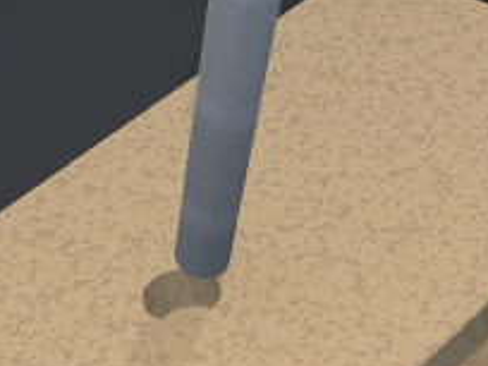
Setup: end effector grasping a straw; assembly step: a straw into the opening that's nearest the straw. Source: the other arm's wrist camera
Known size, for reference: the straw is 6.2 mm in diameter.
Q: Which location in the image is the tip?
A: x=202, y=256
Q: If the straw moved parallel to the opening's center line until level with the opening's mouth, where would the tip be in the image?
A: x=204, y=265
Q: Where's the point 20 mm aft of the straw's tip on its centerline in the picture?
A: x=221, y=137
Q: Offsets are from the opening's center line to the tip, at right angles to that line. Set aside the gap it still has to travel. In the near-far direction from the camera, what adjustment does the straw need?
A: Move it nearer the camera.
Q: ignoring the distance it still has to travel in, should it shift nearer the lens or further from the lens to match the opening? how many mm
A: nearer the lens, 4.2 mm
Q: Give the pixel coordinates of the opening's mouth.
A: x=181, y=294
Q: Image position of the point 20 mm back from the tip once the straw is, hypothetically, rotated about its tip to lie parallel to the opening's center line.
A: x=167, y=101
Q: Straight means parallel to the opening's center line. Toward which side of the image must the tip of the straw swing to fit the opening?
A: Right
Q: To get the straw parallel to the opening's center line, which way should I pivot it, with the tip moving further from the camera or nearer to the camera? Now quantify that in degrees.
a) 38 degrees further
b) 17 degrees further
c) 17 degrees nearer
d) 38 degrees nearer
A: c
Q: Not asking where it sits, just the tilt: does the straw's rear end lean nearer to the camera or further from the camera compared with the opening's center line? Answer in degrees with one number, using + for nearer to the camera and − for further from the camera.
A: 17
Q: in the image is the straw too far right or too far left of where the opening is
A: too far right
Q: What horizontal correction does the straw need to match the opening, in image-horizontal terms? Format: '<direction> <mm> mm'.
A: left 3.3 mm
